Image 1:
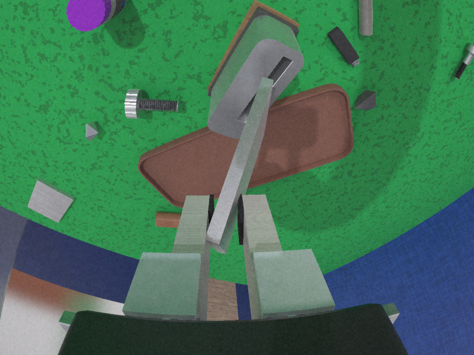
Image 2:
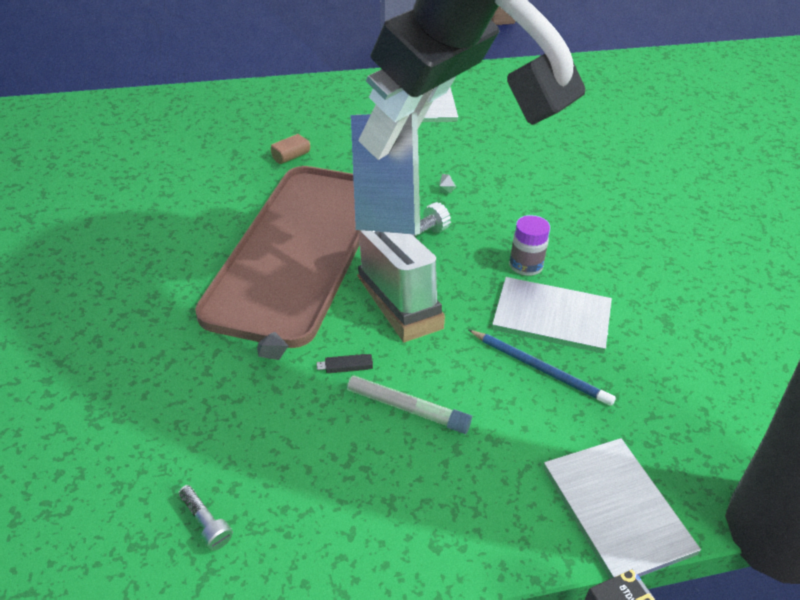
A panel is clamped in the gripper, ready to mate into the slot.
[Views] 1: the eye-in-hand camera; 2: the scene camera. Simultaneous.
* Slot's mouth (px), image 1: (262, 92)
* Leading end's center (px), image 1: (263, 110)
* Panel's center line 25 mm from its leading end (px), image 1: (253, 139)
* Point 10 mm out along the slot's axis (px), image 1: (263, 101)
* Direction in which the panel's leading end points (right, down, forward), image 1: [0.29, -0.89, 0.34]
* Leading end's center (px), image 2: (386, 231)
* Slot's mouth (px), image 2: (393, 246)
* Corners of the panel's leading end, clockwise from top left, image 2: (355, 230), (360, 229), (420, 233), (415, 234)
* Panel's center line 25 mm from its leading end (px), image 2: (385, 202)
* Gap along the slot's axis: 13.1 mm
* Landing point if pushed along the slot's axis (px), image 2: (387, 245)
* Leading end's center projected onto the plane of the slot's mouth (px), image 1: (262, 98)

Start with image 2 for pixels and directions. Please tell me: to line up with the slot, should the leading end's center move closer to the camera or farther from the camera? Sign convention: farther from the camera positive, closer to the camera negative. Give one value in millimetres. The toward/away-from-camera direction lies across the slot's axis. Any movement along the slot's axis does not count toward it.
-3.0

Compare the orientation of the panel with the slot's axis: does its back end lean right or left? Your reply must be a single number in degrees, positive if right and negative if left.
2

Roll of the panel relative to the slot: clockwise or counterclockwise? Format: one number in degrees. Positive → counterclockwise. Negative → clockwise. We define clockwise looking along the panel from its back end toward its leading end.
25

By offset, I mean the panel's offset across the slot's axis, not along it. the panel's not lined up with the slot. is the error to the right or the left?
to the left

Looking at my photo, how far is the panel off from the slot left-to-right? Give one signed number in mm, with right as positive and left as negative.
-4.4 mm

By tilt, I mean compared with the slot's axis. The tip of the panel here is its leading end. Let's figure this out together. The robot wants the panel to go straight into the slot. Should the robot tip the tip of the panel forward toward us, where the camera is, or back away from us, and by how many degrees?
Back away from us, 21 degrees.

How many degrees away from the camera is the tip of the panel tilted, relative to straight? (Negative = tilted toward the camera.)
-21°

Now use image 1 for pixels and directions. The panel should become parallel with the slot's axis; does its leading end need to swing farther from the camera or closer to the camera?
Farther

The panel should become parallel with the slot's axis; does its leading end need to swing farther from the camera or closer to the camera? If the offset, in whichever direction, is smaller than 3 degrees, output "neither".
Farther

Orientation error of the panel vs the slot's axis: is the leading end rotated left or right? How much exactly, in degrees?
19 degrees right
